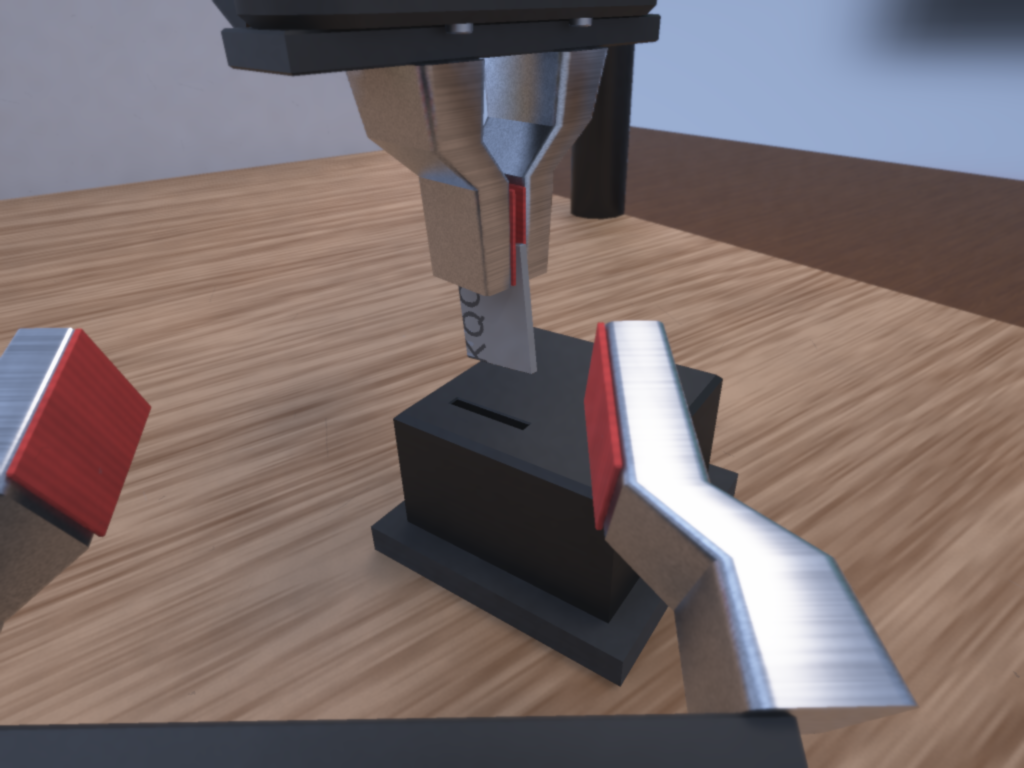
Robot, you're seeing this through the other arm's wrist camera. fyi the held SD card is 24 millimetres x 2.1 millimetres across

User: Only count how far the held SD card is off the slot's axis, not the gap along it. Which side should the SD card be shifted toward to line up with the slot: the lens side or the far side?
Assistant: the far side

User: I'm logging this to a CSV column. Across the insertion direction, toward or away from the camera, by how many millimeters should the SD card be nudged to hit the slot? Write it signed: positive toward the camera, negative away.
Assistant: -3

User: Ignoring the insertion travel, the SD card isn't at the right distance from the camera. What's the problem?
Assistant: It's too close to the camera.

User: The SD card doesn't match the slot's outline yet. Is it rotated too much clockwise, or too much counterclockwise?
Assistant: It's rotated too much clockwise.

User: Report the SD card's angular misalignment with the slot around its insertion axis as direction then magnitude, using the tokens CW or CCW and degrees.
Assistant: CW 9

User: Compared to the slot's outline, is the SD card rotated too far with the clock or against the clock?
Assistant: with

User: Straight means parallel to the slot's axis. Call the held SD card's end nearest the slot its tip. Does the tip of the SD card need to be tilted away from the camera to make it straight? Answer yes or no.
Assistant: yes

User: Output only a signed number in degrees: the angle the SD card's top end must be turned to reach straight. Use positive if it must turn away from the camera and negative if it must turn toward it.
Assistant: -7

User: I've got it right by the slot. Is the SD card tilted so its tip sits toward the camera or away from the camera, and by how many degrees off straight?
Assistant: Tip toward the camera, 7°

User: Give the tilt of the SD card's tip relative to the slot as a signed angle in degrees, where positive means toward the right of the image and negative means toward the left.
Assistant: +4°

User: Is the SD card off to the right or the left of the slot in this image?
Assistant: The right

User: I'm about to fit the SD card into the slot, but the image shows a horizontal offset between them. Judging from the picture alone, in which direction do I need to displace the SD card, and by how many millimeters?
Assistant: Left, 4 mm.
